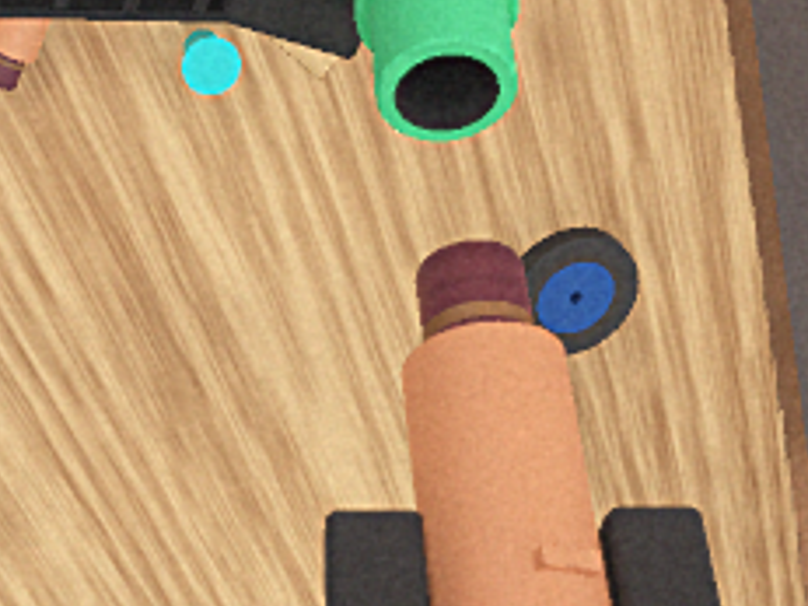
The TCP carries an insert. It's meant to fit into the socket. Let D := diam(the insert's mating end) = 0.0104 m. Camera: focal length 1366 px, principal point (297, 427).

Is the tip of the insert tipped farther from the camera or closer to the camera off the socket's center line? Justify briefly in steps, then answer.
Tip at (468, 270)
30 mm back along its center line: (510, 559)
If it were straight, that would be at (500, 552)
The difference has a component of 8.6 px farther from the camera
At about 5.14 px/mm, that's 8.6 / 5.14 = 1.7 mm
Its rear end leans asin(1.7 / 30) = 3° that way, so its tip points closer to the camera
Answer: Closer
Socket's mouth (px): (446, 94)
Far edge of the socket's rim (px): (450, 130)
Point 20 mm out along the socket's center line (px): (463, 243)
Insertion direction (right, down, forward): [-0.02, -0.85, 0.52]
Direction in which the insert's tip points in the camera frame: [-0.06, -0.88, 0.48]
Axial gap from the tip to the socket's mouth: 23.4 mm
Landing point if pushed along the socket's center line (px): (448, 93)
